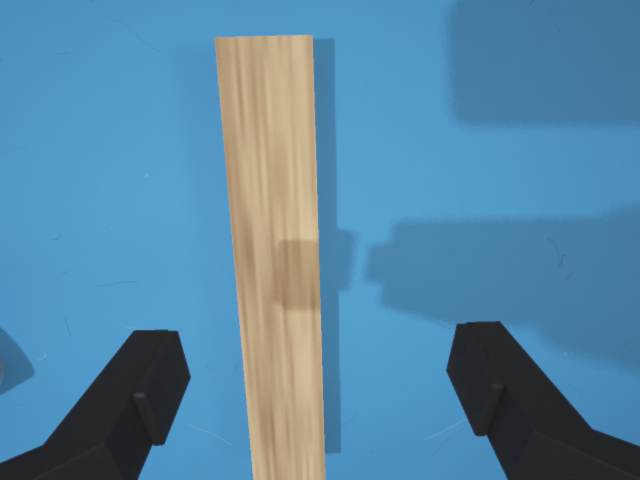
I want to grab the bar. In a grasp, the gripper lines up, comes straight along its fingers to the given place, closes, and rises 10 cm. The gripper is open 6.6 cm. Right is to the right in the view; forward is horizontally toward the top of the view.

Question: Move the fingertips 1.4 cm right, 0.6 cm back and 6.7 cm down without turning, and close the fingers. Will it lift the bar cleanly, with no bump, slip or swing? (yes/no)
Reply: no

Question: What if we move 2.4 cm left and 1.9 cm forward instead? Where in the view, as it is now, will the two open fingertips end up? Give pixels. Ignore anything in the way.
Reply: (76, 283) and (357, 277)

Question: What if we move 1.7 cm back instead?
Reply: (191, 414) and (444, 406)

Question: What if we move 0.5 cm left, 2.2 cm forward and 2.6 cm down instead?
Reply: (193, 245) and (405, 240)

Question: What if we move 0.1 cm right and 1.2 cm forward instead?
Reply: (183, 309) and (457, 303)

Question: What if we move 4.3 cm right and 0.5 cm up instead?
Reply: (362, 363) and (639, 356)

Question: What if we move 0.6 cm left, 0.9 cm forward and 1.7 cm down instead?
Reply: (183, 293) and (408, 287)
